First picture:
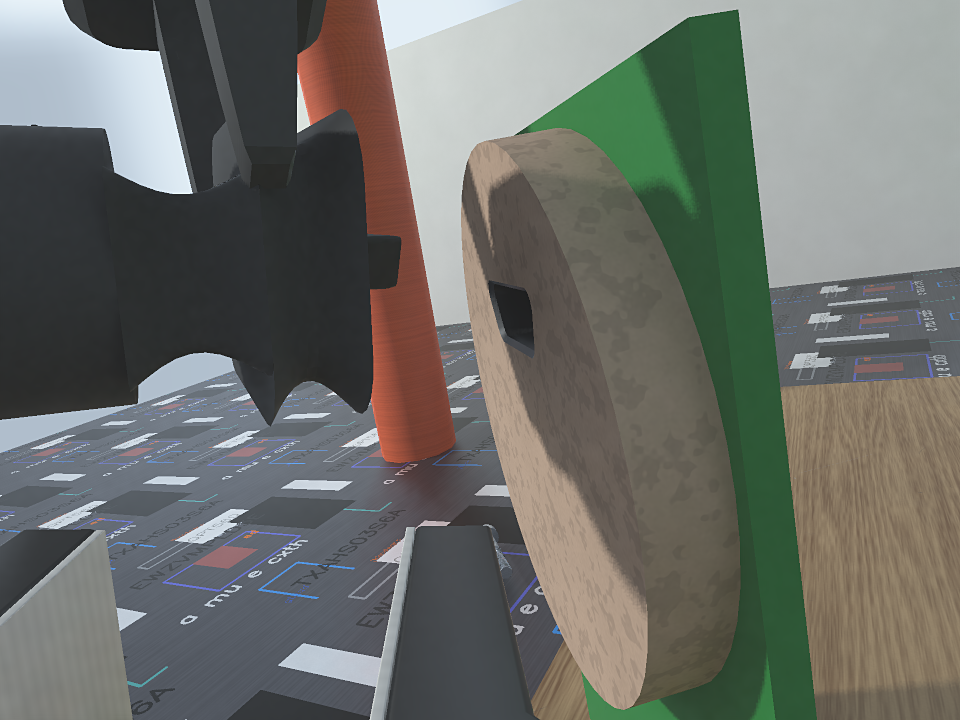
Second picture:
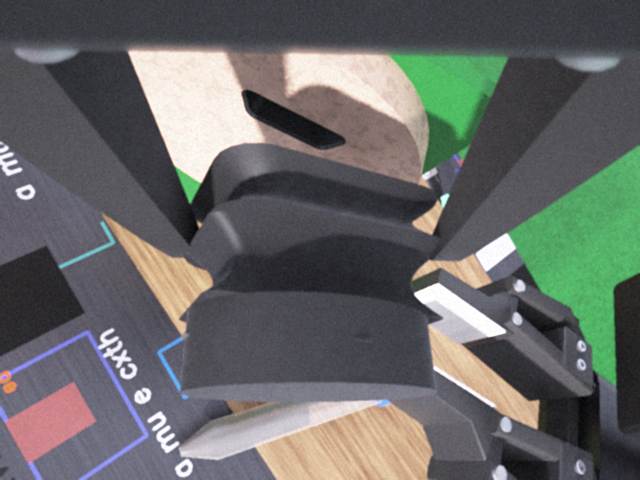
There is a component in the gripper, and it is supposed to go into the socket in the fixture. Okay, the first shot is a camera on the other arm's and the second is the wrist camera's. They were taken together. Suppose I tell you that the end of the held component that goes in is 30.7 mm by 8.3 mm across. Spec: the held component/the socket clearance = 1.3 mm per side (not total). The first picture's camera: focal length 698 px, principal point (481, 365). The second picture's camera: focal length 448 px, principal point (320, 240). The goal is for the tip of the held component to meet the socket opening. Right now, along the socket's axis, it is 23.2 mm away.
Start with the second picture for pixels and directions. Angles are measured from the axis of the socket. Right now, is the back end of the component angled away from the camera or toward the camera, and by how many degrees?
Toward the camera, 6 degrees
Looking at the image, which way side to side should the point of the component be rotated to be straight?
Right
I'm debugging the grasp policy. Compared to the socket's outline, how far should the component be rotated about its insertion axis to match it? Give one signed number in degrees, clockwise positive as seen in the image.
-4°
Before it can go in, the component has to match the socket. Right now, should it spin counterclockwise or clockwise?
counterclockwise
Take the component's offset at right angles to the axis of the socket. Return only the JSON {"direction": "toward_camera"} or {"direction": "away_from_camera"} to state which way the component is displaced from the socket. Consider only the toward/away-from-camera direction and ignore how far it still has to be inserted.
{"direction": "toward_camera"}
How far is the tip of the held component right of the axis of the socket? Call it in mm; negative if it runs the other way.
10.4
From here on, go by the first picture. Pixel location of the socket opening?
(510, 316)
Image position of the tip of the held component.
(374, 258)
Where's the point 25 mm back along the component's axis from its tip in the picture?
(220, 264)
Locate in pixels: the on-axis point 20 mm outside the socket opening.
(408, 339)
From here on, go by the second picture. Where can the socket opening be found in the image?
(291, 124)
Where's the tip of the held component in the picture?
(311, 177)
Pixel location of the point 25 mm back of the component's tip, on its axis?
(313, 264)
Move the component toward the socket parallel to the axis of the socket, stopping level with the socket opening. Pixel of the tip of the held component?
(333, 109)
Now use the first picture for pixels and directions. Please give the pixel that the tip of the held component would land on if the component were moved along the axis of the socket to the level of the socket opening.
(504, 232)
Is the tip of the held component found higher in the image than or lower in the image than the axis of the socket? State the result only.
Higher
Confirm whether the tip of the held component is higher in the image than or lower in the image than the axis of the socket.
Higher
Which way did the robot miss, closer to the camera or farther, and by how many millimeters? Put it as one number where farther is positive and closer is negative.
-8.9 mm
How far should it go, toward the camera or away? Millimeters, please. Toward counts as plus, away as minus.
-8.9 mm
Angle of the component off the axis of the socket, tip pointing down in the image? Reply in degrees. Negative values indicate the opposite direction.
8
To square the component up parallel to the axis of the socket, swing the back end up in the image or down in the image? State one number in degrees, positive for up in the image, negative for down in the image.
-8
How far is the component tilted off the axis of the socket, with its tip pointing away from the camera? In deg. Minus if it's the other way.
15
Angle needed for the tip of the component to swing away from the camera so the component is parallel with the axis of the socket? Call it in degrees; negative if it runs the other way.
-15
